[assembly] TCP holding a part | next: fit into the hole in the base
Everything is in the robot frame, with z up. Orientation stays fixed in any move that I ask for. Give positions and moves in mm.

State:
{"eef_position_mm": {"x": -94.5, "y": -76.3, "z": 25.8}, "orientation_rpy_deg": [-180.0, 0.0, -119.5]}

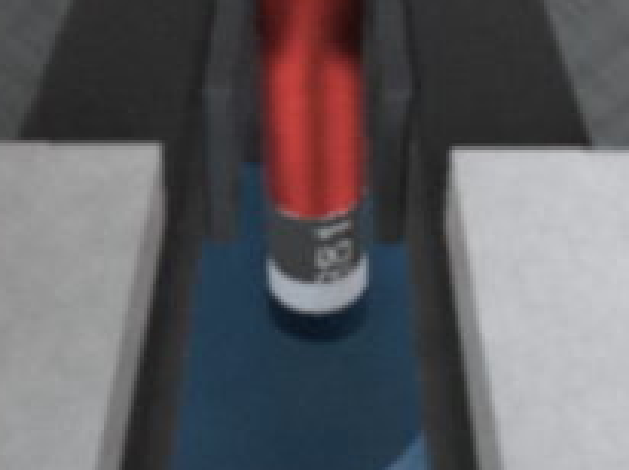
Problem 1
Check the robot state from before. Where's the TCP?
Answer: {"x": -94.5, "y": -76.3, "z": 25.8}
